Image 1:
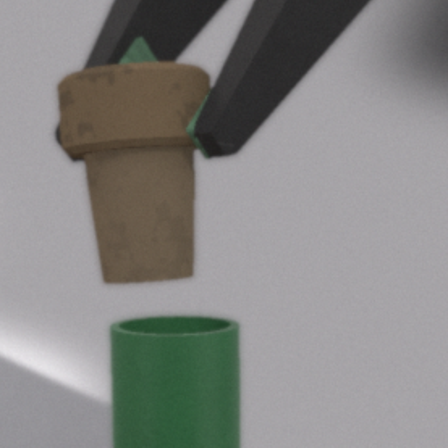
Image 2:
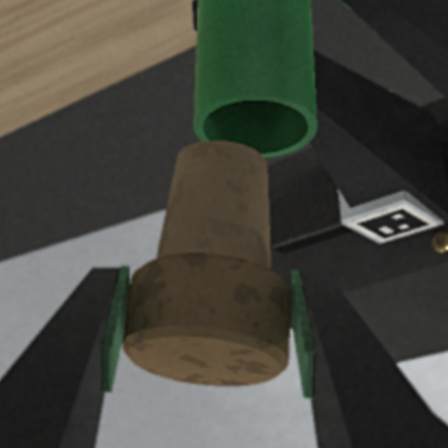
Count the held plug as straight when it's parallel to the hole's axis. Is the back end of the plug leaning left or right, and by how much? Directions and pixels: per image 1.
Left, 3°
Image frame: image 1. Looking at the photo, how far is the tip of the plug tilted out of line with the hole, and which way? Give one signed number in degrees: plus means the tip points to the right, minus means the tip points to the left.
3°
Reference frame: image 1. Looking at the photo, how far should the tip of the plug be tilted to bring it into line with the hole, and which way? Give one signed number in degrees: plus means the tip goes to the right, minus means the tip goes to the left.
-3°
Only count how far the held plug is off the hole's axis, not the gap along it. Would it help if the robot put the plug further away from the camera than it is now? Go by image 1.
No
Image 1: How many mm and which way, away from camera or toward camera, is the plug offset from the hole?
3 mm away from the camera.
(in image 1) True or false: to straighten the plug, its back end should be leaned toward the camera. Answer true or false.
true
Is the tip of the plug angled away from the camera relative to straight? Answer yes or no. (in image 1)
no
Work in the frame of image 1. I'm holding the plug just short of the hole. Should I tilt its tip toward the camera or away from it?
Away from the camera.
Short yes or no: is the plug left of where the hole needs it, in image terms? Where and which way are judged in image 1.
Yes
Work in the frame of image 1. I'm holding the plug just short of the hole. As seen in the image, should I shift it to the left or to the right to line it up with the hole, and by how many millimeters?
To the right, 4 mm
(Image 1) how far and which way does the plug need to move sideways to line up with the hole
4 mm right
